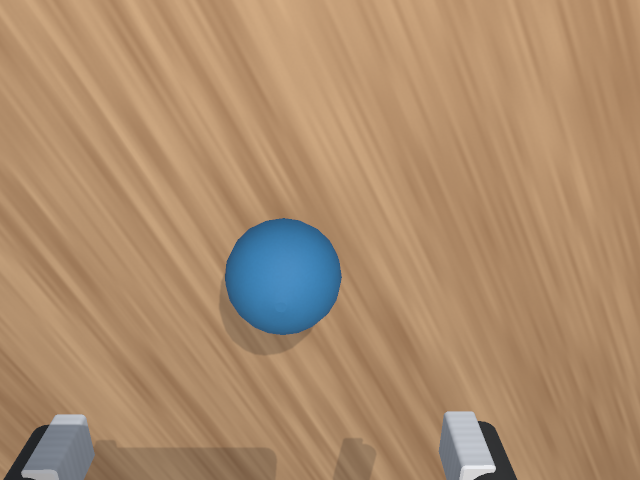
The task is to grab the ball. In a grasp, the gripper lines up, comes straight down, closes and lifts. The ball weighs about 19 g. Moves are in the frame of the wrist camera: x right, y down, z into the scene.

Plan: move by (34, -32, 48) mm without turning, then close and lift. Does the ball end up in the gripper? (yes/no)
no
